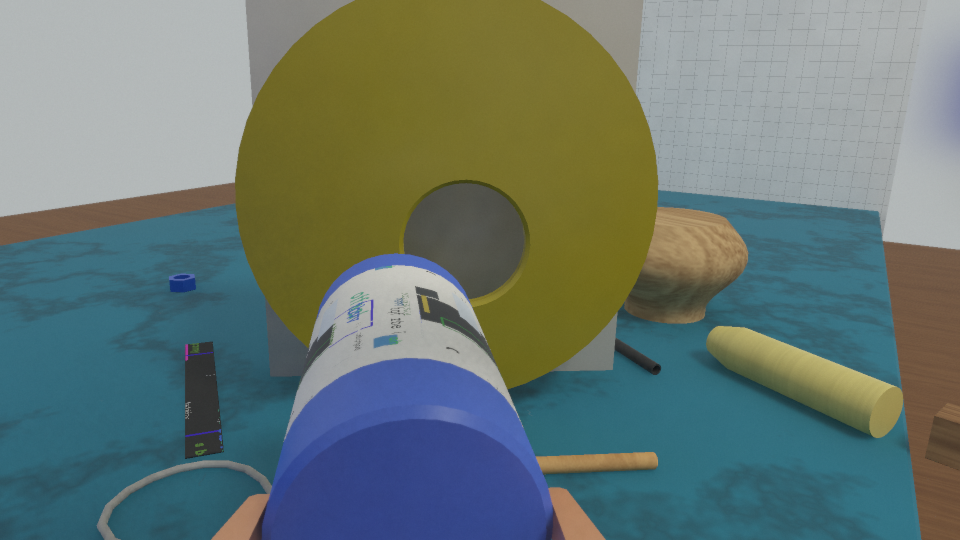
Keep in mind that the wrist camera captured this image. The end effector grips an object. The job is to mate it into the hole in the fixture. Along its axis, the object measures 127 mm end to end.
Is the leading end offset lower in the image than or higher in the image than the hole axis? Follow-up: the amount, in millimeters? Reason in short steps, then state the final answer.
Leading end at (396, 328), hole at (465, 245)
Gap along the axis ≈ 80.5 mm
Pushed straight in, it lands at (399, 270)
Its miss has a component of 23.6 px toward the bottom of the picture
Scale that way ≈ 1.95 px/mm
Offset = 23.6 / 1.95 = 12.1 mm
Final answer: lower, 12.1 mm
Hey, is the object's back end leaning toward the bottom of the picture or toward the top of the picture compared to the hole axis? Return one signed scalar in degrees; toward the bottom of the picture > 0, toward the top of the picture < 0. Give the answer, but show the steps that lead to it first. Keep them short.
Leading end at (396, 328)
50 mm back along its center line: (400, 383)
If it were straight, that would be at (392, 385)
The difference has a component of 1.4 px toward the top of the picture
At about 2.95 px/mm, that's 1.4 / 2.95 = 0.5 mm
Its back end leans asin(0.5 / 50) = 1° that way, so its leading end points toward the bottom of the picture
Final answer: -1
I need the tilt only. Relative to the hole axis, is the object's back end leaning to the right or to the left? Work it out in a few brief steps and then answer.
Leading end at (396, 328)
50 mm back along its center line: (400, 383)
If it were straight, that would be at (392, 385)
The difference has a component of 7.8 px to the right
At about 3.24 px/mm, that's 7.8 / 3.24 = 2.4 mm
Its back end leans asin(2.4 / 50) = 3° that way, so its leading end points to the left
Final answer: right
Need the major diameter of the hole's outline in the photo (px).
123 px
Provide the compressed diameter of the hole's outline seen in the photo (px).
119 px
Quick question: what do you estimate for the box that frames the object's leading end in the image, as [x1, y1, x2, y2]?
[322, 258, 467, 394]
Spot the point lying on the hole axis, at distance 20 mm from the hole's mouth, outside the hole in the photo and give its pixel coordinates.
(468, 255)
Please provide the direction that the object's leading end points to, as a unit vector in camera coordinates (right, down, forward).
[-0.14, -0.26, 0.95]
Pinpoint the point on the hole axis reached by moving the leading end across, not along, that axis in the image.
(481, 295)
